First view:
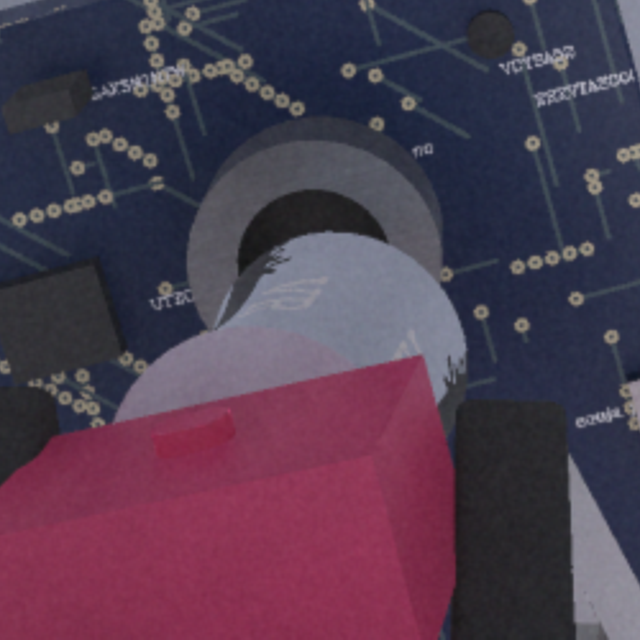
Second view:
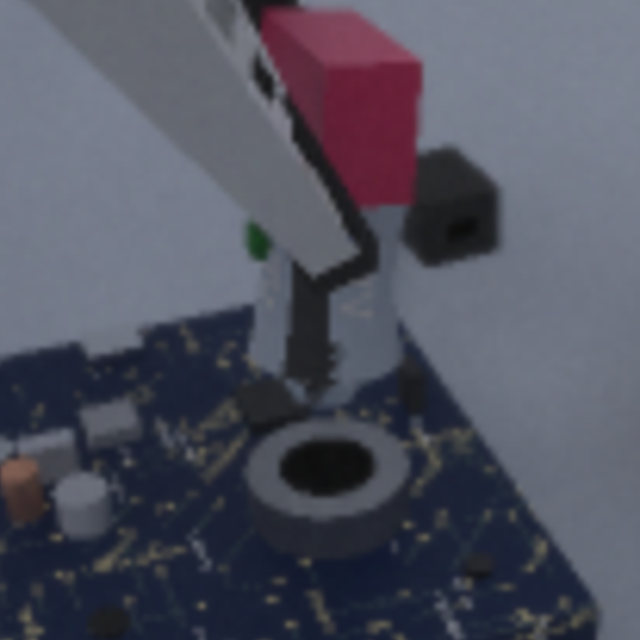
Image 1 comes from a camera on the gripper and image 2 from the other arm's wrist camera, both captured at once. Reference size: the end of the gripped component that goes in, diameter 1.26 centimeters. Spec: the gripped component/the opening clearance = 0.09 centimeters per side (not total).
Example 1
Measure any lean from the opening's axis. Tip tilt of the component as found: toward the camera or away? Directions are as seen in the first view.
As found, the tip is tilted 4° away from the camera.

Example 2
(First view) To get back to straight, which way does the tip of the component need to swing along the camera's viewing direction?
Toward the camera

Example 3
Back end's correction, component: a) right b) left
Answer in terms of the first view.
a

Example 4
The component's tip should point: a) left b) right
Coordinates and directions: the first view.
a
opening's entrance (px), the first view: (314, 264)
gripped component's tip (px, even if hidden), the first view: (355, 336)
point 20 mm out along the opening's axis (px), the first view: (292, 355)
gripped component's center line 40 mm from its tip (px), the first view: (220, 541)
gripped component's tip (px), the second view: (322, 394)
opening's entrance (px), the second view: (327, 466)
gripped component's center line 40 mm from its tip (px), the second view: (336, 104)
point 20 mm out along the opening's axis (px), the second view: (320, 350)
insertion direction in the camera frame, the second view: [0.04, 0.78, 0.63]
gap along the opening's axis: 15.9 mm
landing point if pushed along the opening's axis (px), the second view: (328, 486)
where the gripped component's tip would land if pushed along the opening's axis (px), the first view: (366, 265)

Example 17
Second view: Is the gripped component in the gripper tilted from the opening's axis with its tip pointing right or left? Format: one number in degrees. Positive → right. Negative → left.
-6
